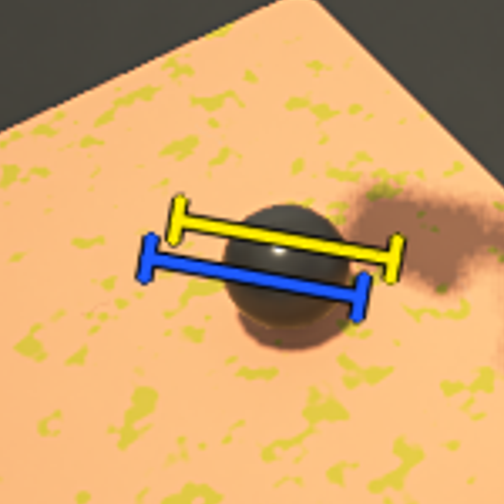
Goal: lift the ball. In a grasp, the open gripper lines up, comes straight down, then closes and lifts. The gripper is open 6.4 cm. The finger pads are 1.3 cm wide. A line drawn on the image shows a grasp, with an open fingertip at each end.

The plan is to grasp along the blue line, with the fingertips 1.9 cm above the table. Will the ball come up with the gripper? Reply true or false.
true
